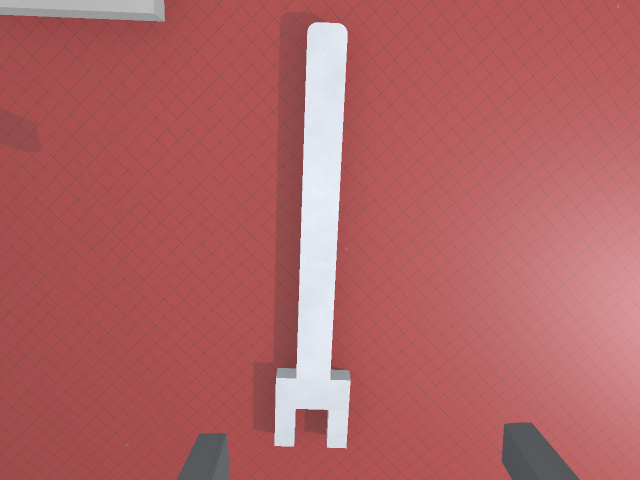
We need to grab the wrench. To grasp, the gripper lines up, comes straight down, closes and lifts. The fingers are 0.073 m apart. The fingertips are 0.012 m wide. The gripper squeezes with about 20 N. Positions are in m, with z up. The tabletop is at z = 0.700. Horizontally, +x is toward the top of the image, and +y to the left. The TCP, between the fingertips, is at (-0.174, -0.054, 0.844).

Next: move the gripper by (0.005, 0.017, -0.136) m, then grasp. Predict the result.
It's held firmly, and lifts cleanly.

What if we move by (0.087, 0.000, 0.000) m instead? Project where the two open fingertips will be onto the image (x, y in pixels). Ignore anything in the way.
(210, 111) and (538, 99)

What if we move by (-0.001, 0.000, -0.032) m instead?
(246, 389) and (464, 382)

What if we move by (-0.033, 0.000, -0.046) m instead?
(255, 444) and (446, 437)

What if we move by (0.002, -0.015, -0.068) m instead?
(297, 335) and (474, 328)

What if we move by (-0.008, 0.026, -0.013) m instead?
(149, 447) and (394, 439)

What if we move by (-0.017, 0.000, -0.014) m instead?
(239, 470) and (479, 462)

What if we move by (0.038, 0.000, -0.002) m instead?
(223, 316) and (513, 306)
